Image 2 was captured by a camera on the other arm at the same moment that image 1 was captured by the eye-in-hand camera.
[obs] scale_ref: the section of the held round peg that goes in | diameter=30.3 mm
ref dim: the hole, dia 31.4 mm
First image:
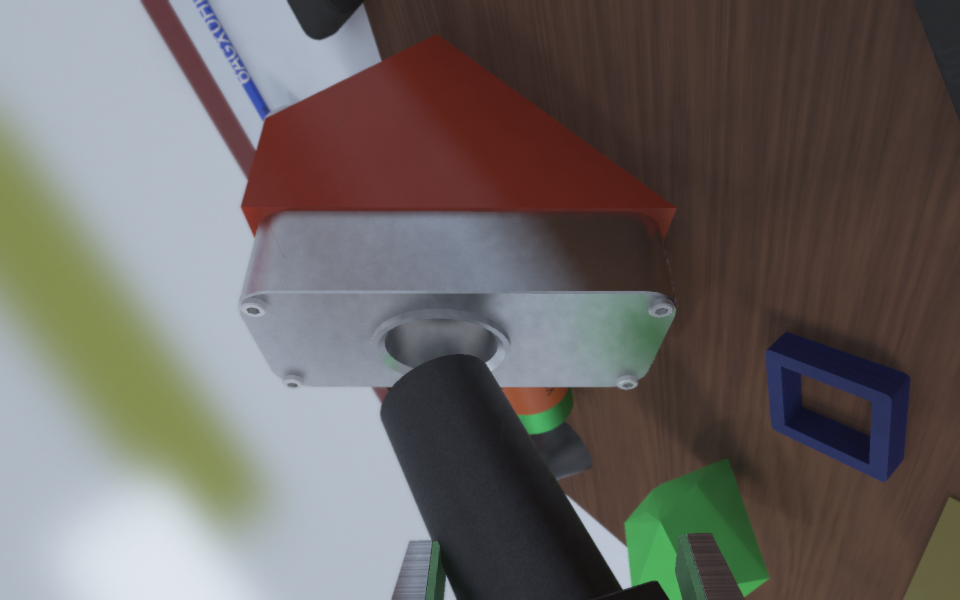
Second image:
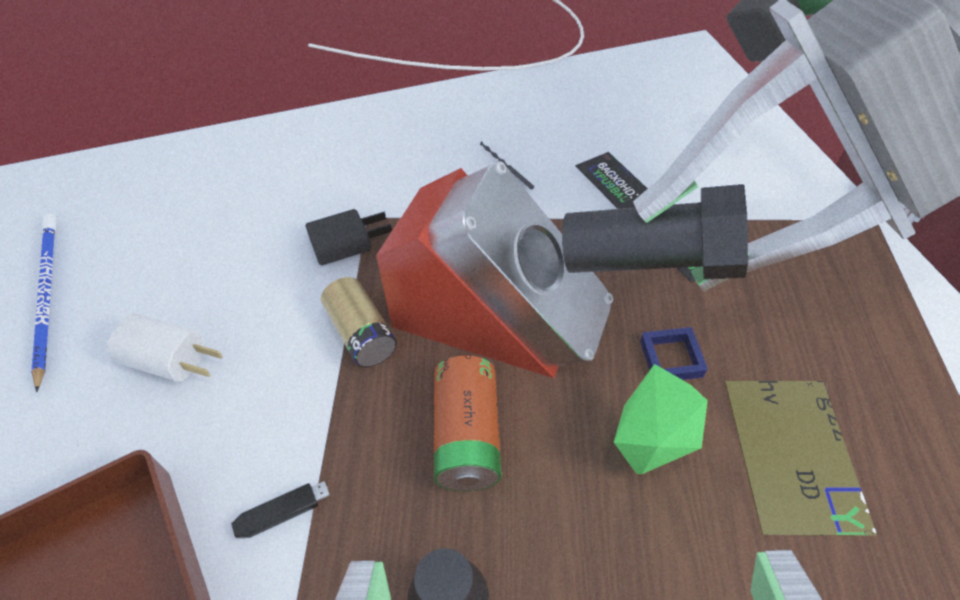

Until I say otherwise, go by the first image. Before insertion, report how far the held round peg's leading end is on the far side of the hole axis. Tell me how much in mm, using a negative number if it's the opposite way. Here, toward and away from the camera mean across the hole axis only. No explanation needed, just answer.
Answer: -4.9
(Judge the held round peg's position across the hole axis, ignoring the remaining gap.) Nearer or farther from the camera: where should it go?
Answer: farther
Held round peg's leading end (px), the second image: (568,243)
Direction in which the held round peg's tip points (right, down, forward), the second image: [-0.94, 0.03, 0.33]
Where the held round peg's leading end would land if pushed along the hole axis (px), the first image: (438,343)
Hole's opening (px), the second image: (542,258)
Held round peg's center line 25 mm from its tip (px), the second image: (618,239)
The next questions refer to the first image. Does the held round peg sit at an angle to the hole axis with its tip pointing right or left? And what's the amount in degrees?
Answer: 24° left
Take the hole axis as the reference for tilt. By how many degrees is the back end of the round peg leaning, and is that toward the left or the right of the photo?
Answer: 24°, toward the right.
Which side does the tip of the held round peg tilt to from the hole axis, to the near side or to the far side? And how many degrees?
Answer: 13° to the far side
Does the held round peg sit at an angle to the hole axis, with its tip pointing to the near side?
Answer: No
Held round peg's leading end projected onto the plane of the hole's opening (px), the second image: (544,250)
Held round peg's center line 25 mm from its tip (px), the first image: (477,477)
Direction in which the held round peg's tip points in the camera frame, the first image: [-0.42, -0.64, 0.64]
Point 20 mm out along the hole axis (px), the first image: (438,420)
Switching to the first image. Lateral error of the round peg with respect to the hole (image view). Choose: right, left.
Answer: Left
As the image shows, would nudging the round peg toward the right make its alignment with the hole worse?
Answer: No
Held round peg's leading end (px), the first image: (436,396)
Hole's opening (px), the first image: (441,352)
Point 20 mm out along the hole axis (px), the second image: (573,248)
